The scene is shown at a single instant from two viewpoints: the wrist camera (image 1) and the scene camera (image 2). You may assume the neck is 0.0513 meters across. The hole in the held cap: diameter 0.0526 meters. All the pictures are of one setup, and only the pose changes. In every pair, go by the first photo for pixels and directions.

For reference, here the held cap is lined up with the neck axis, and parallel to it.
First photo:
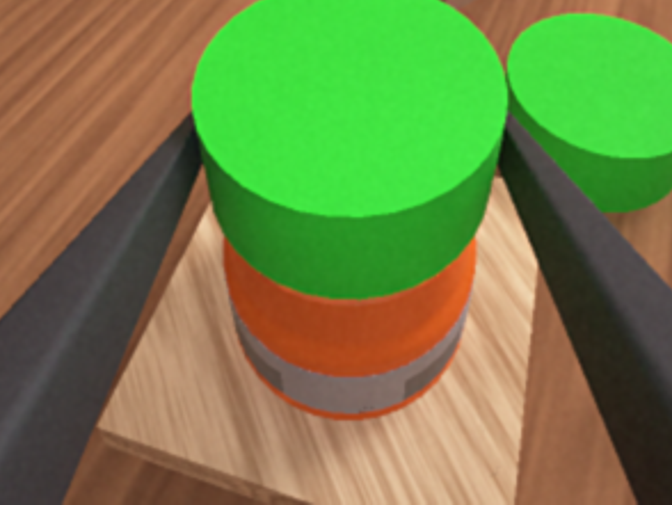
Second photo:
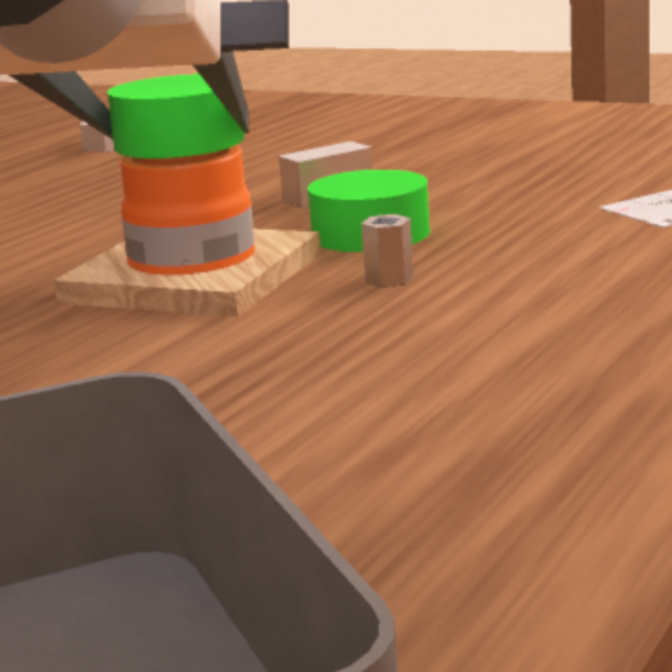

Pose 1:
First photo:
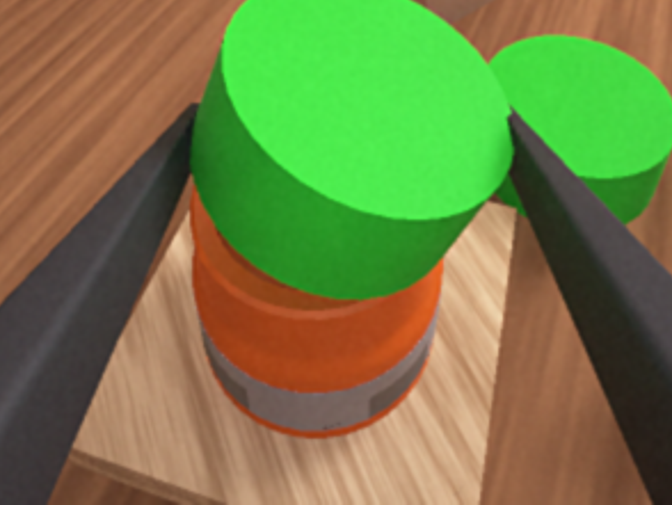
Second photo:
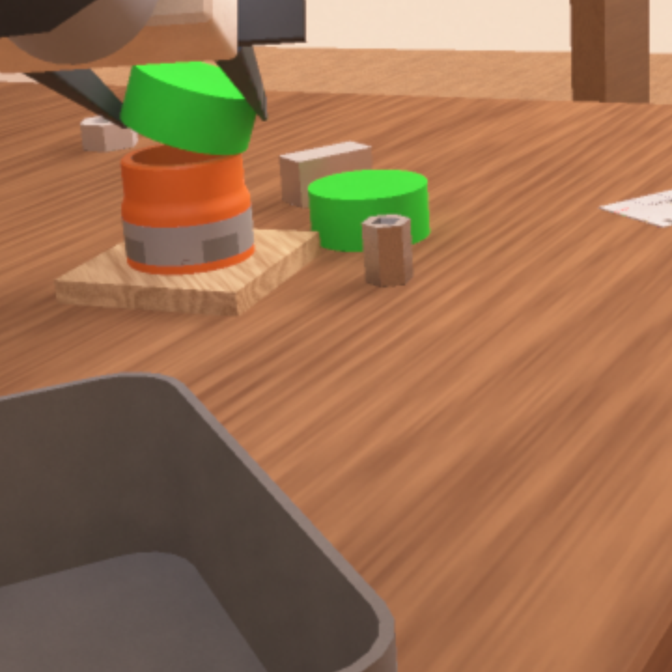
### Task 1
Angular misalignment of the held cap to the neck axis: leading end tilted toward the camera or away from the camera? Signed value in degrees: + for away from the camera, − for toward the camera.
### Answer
1

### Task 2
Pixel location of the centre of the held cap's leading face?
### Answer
[328, 163]

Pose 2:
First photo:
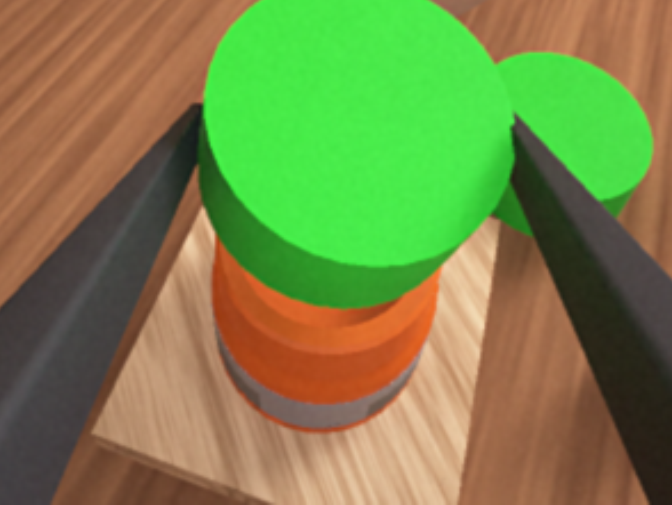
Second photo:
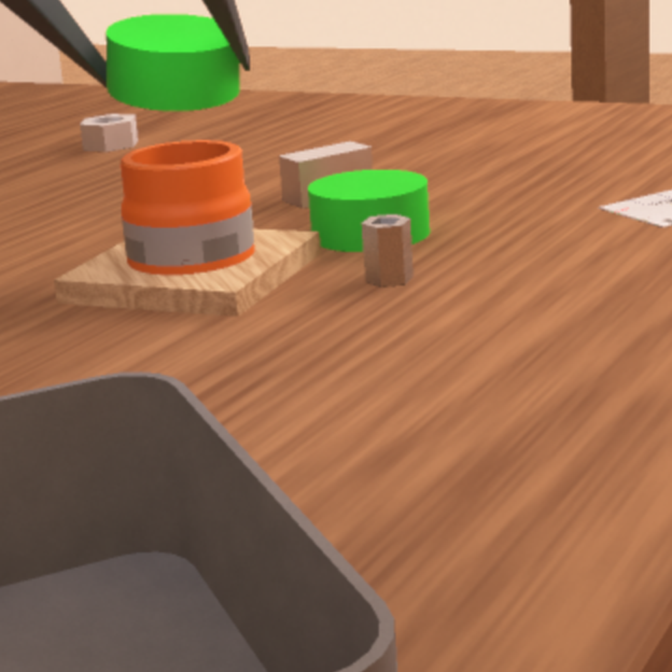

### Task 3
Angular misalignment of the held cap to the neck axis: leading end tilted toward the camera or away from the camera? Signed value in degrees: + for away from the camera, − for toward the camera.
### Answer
7

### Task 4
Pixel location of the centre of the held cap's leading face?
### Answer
[337, 161]

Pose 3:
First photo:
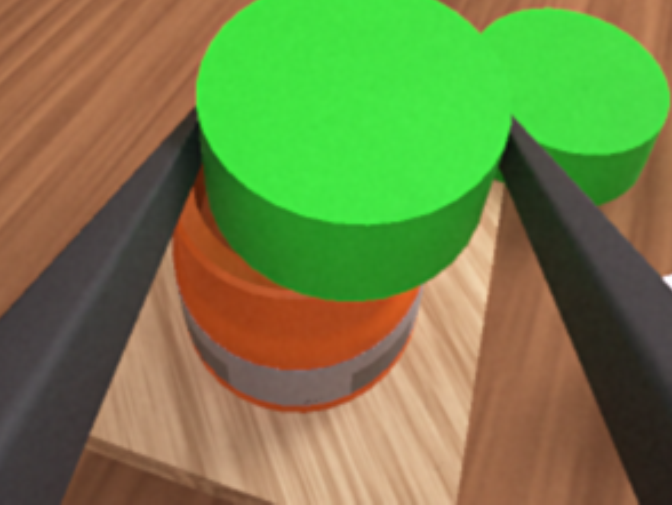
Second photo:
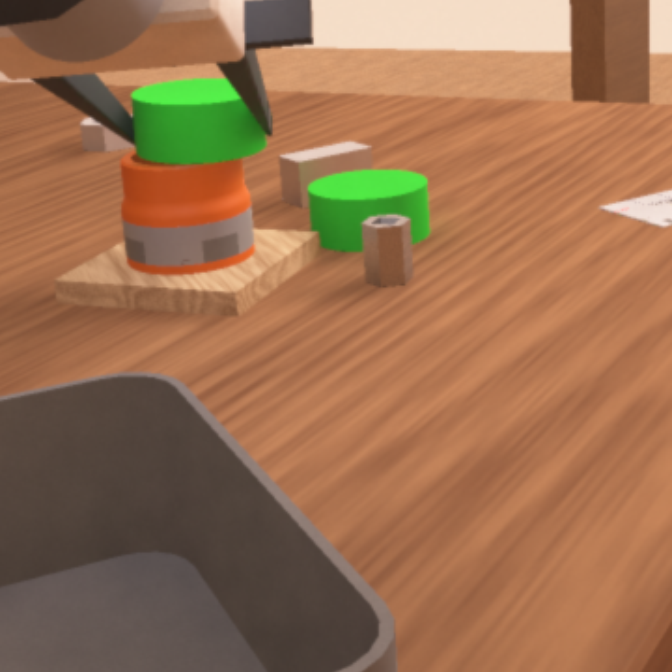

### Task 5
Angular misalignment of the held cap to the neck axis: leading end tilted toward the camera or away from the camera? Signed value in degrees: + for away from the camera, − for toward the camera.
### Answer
1

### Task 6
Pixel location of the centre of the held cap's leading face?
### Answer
[346, 163]
